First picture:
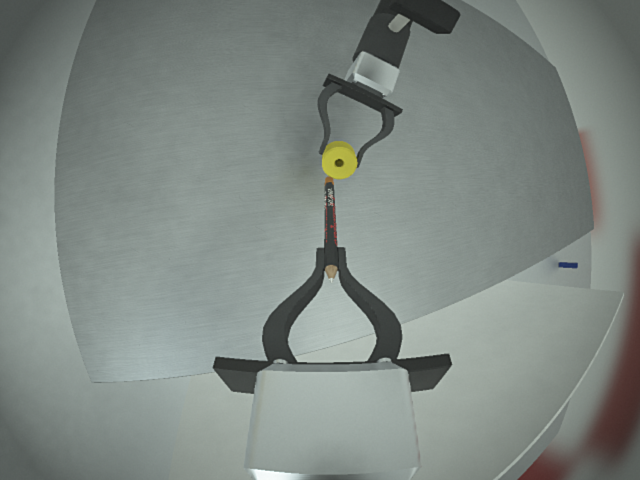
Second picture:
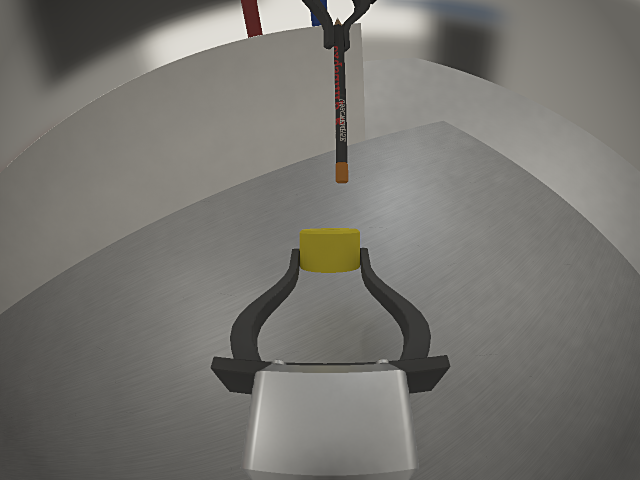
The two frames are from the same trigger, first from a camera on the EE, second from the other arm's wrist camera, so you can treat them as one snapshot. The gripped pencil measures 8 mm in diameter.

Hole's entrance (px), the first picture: [339, 163]
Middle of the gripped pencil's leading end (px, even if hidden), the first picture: [329, 179]
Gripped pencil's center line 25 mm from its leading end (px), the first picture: [329, 192]
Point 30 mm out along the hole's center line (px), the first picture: [340, 175]
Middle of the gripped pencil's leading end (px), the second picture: [341, 182]
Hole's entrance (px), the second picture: [330, 229]
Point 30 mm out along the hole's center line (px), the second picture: [330, 178]
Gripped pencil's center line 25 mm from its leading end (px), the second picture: [341, 143]
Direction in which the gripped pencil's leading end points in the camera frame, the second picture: [0.01, 0.99, 0.12]
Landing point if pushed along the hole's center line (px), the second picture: [342, 228]
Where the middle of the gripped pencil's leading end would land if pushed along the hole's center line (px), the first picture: [328, 167]
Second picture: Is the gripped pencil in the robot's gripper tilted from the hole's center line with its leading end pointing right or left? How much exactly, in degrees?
0.7 degrees left
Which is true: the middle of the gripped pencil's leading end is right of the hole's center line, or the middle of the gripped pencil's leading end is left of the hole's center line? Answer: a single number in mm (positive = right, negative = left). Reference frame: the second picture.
7.0
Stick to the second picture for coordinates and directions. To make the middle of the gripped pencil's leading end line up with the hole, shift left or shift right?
Left
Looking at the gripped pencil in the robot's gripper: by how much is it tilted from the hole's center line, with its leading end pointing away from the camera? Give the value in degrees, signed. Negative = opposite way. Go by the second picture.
1.5
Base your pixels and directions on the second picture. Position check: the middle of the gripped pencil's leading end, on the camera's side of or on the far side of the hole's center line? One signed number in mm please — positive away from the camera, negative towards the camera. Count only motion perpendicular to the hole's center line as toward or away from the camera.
8.8
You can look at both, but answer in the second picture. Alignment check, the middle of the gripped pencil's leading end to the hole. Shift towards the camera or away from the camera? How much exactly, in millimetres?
8.8 mm towards
